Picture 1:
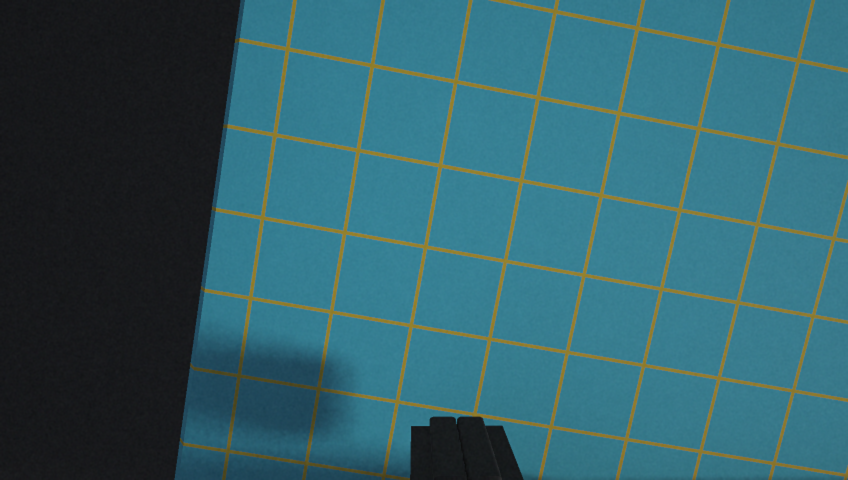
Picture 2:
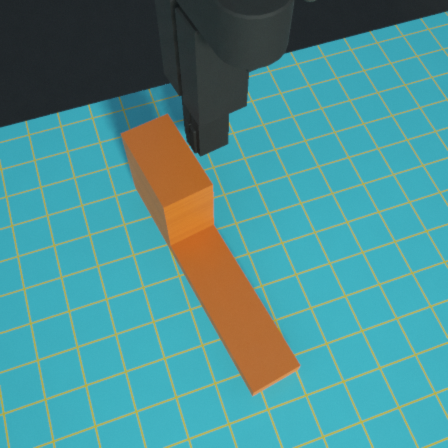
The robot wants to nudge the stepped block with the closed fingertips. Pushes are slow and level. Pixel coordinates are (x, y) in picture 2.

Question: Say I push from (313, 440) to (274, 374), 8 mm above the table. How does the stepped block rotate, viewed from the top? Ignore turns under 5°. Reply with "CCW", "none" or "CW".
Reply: none
